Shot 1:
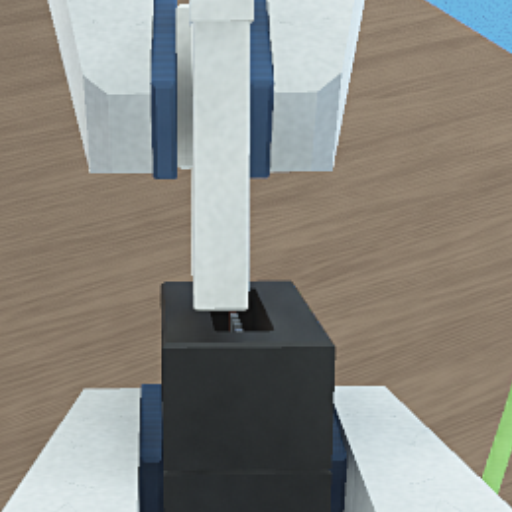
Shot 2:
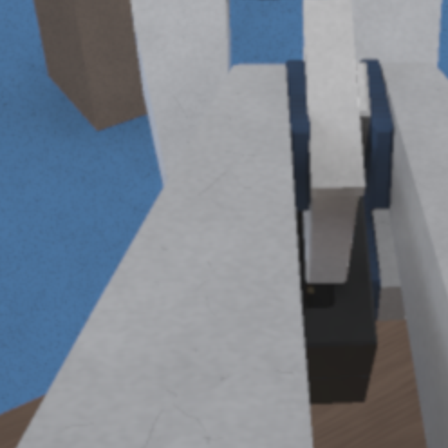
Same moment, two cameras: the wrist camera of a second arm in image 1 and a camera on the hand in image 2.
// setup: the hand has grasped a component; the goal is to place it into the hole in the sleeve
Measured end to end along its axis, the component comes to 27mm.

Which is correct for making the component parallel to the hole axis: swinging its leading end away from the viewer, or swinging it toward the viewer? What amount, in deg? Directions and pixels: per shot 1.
1° away

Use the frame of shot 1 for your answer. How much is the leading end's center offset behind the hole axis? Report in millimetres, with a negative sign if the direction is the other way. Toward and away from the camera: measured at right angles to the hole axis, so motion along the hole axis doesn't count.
-2

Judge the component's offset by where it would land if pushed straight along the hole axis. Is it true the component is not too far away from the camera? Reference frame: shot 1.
Yes

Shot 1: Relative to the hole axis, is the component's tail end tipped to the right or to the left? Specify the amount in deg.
0°

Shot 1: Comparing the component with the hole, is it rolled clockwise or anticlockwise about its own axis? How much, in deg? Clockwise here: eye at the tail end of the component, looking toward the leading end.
1° clockwise
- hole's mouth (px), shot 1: [236, 307]
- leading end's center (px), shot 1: [217, 291]
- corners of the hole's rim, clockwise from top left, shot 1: [204, 288], [255, 287], [275, 331], [214, 331]
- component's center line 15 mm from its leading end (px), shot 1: [217, 139]
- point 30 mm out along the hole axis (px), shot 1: [239, 0]
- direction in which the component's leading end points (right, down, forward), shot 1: [0.01, 0.97, 0.26]
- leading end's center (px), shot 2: [322, 201]
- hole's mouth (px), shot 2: [307, 223]
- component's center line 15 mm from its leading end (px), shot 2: [327, 144]
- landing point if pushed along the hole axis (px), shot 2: [321, 209]
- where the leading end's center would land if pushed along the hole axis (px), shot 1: [217, 311]
